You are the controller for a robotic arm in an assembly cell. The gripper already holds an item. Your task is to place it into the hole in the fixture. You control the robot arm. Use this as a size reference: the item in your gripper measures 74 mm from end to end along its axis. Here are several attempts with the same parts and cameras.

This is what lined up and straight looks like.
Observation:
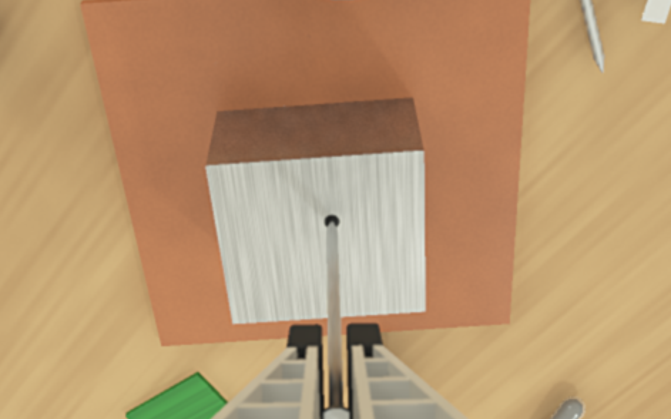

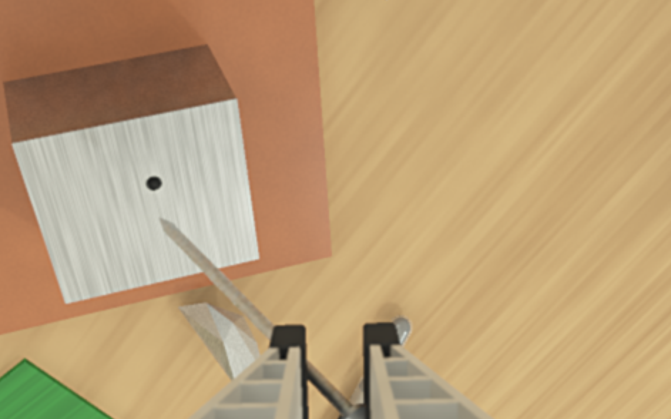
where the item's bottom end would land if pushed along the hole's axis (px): (148, 186)
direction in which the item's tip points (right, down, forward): [-0.60, -0.61, 0.51]
